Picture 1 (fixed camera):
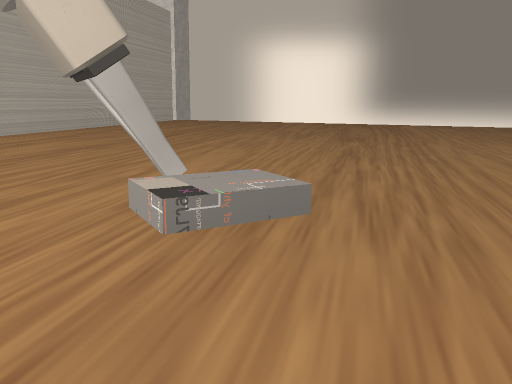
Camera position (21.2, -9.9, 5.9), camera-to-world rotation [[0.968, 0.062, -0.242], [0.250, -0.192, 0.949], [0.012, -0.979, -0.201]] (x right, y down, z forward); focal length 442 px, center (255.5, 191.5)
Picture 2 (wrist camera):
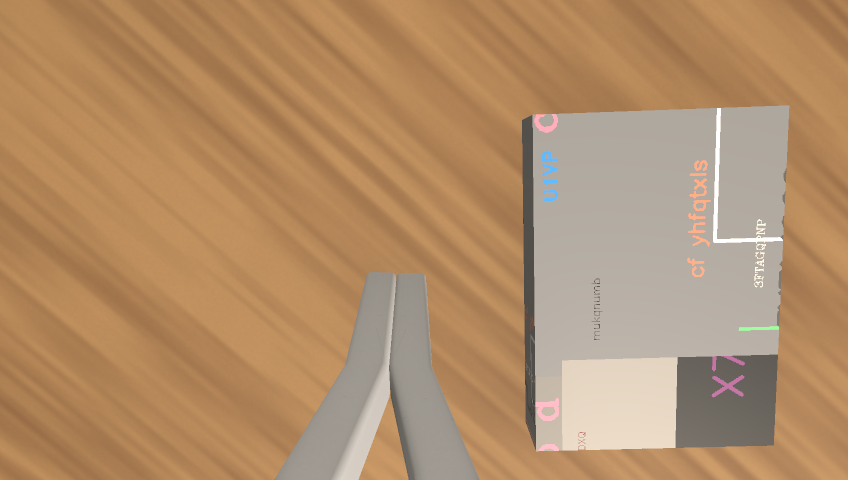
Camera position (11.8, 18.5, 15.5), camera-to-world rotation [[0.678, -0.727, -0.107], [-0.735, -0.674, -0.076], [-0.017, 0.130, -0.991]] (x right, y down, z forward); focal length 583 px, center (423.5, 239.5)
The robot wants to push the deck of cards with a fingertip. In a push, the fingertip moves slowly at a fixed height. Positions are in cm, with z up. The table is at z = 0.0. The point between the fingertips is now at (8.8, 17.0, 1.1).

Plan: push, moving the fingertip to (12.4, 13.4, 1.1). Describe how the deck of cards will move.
It slides along with almost no turn.

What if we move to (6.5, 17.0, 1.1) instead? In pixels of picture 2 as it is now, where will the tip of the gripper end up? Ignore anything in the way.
(336, 356)

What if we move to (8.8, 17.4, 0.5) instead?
(384, 275)

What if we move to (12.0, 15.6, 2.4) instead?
(532, 246)
